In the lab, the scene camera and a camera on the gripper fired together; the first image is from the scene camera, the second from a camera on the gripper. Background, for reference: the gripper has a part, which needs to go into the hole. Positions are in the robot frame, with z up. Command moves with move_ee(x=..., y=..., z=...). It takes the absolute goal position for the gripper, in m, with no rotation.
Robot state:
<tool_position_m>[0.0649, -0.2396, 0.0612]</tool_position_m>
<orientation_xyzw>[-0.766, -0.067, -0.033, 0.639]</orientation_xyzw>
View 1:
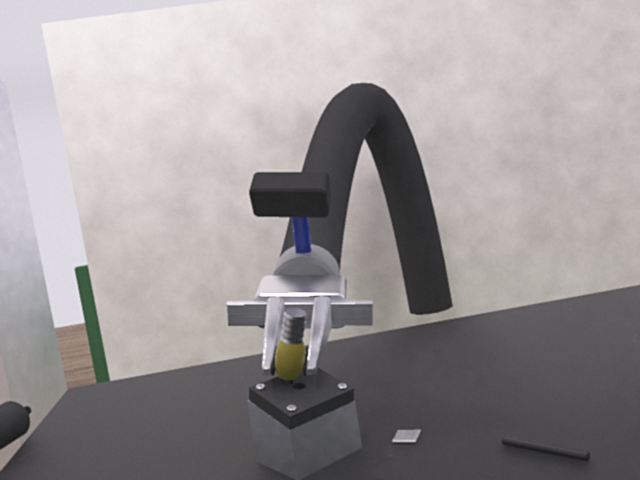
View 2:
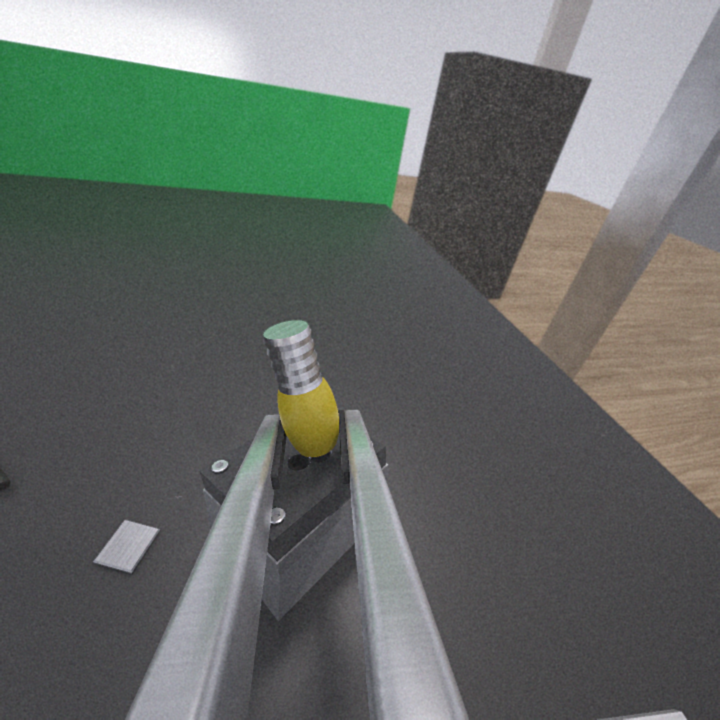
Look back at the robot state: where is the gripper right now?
[0.0649, -0.2396, 0.0612]
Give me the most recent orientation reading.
[-0.766, -0.067, -0.033, 0.639]
